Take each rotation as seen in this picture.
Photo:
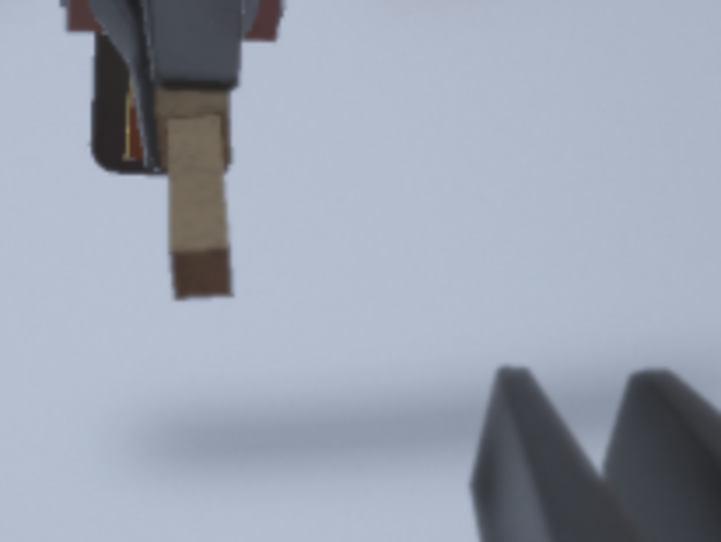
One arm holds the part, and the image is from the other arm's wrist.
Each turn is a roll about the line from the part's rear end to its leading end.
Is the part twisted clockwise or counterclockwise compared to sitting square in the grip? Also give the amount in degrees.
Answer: counterclockwise, 9 degrees
